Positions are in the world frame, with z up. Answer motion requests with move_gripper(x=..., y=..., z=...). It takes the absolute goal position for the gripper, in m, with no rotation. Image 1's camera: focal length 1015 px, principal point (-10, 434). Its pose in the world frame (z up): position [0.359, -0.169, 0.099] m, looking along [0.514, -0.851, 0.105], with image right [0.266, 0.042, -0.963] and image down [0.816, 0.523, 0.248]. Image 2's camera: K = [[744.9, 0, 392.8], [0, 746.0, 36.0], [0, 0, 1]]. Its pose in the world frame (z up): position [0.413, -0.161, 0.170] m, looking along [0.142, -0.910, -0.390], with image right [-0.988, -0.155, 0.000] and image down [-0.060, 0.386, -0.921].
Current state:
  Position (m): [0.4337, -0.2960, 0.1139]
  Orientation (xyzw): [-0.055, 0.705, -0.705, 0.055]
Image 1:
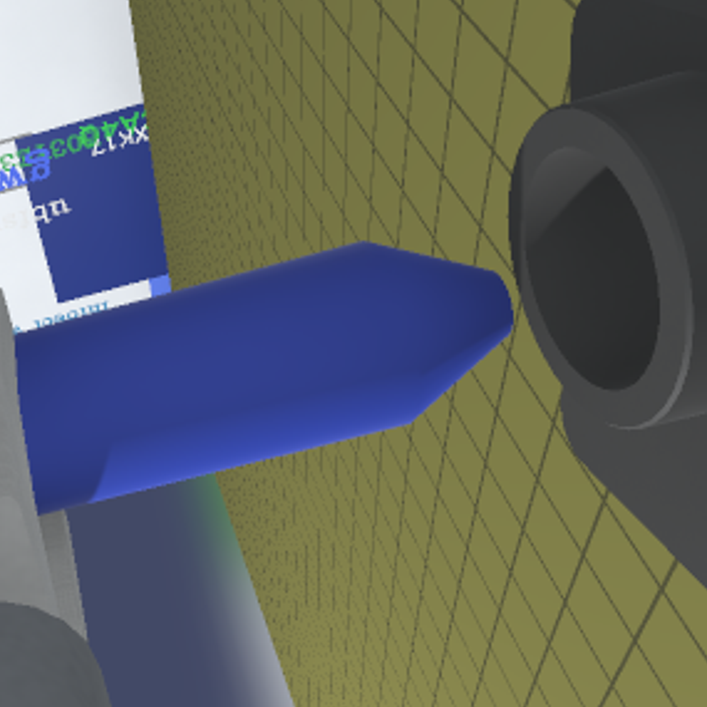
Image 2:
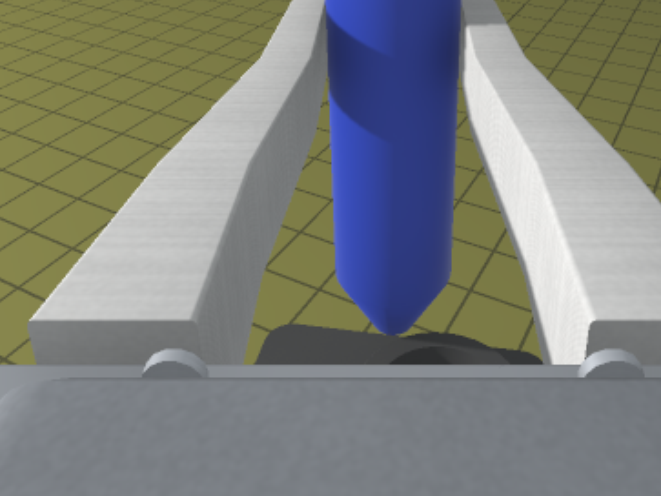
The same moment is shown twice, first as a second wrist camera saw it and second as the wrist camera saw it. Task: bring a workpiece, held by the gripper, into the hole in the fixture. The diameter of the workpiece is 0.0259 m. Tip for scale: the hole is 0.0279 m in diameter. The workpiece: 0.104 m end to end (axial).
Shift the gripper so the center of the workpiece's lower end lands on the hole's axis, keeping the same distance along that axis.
move_gripper(x=0.4210, y=-0.2770, z=0.1139)
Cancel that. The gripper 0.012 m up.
move_gripper(x=0.4337, y=-0.2960, z=0.1259)
